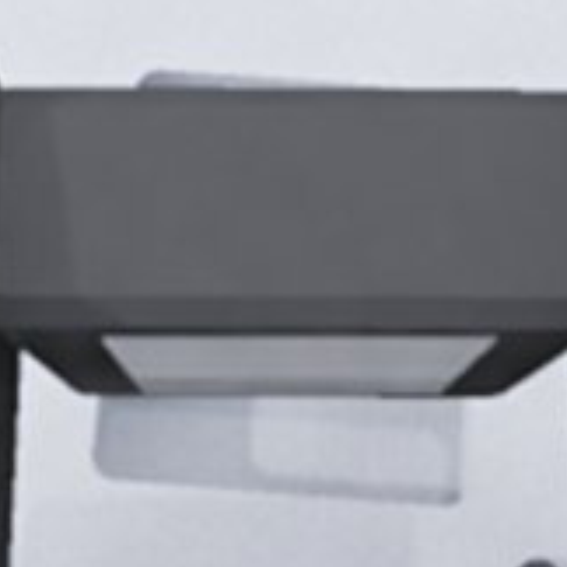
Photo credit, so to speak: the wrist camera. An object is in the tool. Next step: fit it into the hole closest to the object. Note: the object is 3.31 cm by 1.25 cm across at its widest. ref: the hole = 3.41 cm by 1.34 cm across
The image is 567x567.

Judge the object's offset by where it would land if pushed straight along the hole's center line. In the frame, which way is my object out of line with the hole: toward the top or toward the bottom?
top
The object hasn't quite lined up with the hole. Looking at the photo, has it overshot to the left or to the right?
It has overshot to the right.
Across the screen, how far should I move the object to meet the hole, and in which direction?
0.7 mm to the left
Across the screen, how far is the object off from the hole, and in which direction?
0.7 mm to the right
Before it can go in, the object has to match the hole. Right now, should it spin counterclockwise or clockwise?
clockwise
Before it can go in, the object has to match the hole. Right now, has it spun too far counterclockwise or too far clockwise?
counterclockwise
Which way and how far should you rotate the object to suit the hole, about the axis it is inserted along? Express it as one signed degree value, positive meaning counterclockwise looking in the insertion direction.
-4.5°
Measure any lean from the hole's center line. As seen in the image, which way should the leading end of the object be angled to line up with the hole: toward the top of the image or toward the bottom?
bottom
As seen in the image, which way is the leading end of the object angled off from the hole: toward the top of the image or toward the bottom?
top
